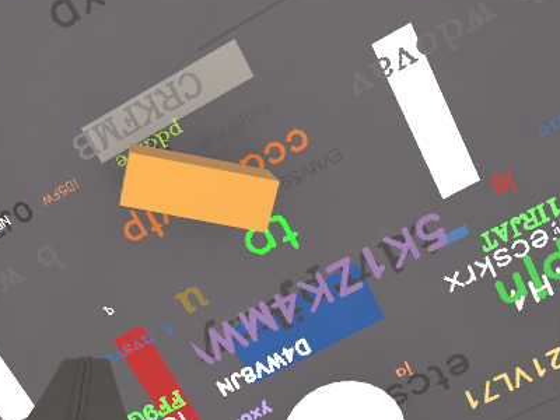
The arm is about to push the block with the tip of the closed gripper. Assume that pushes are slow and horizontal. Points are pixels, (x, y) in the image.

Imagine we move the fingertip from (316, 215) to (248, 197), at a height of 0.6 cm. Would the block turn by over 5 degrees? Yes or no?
No
